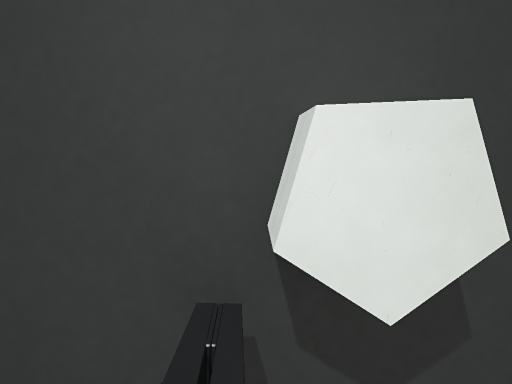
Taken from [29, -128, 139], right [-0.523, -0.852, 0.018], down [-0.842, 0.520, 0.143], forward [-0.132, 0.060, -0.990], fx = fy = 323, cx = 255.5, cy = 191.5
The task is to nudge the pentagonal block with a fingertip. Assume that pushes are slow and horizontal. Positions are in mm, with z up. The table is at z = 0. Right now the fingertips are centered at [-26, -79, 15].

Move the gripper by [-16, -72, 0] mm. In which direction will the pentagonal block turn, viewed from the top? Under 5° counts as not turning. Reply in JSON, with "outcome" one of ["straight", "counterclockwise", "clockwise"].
{"outcome": "counterclockwise"}

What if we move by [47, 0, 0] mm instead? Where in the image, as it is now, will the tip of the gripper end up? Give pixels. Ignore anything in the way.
[153, 227]

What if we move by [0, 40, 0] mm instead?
[137, 370]
